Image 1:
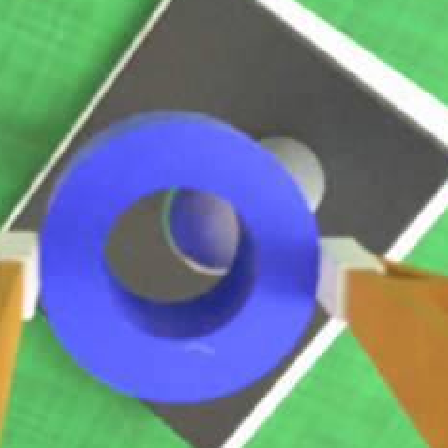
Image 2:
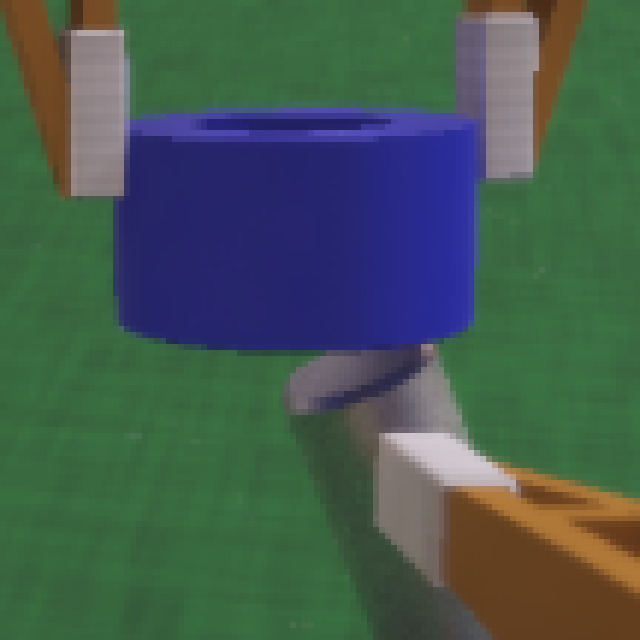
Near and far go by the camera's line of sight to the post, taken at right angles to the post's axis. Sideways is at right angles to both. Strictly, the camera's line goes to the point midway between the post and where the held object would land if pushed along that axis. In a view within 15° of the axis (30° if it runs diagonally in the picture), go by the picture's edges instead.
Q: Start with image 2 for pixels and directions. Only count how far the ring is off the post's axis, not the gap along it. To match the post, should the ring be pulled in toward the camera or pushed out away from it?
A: Pushed out
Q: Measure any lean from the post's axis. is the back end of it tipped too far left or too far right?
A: right
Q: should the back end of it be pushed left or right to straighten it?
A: left
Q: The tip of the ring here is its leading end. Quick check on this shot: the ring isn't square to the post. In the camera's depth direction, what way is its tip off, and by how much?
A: Toward the camera, 5°
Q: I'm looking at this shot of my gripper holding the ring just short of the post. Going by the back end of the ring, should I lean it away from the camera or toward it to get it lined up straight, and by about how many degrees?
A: Toward the camera, 5°
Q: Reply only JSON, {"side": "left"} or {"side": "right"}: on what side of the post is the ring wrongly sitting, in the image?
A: {"side": "left"}
